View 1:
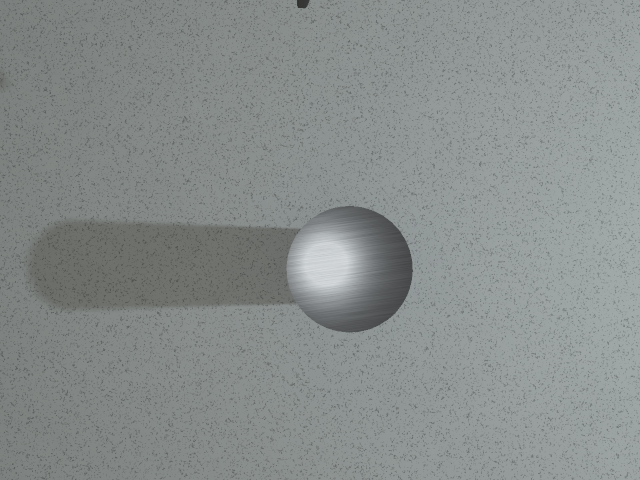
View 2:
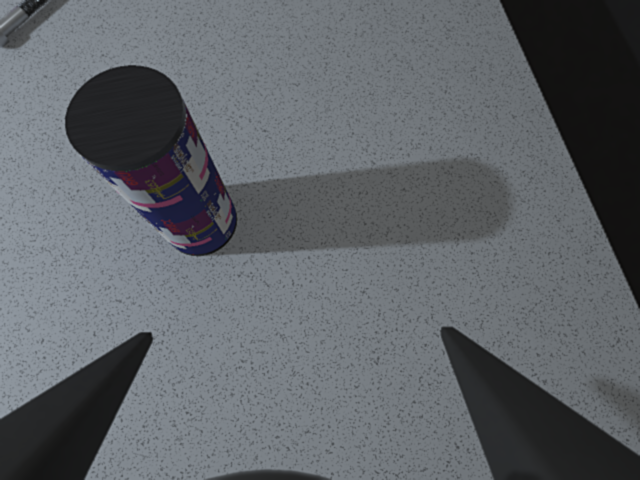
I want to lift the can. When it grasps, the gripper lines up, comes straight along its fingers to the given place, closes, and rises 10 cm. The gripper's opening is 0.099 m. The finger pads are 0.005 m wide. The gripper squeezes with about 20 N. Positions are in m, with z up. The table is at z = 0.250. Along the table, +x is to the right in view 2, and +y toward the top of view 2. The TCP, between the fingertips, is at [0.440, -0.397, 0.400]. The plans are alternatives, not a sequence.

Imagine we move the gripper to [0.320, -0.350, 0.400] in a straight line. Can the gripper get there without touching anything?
Yes.

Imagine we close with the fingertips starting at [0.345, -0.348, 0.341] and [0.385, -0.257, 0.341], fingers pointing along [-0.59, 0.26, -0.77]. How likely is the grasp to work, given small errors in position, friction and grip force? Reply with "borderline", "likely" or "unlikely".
borderline

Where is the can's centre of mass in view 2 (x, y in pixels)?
[171, 180]

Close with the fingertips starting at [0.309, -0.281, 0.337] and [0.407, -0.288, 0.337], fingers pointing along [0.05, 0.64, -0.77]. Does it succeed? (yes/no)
yes

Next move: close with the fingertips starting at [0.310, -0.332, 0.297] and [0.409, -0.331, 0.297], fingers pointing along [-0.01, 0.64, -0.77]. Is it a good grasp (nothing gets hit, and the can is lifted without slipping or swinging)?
No

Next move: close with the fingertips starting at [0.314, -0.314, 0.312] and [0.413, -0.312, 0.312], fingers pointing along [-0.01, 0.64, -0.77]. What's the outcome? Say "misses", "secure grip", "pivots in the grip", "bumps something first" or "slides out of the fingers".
slides out of the fingers

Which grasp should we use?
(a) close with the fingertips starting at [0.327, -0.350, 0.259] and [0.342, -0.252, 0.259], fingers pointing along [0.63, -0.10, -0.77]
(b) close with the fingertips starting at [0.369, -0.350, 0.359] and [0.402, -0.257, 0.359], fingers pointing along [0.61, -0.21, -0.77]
(b)

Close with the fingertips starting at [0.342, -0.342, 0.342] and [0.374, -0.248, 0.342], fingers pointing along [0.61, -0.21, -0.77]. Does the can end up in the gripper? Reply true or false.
true
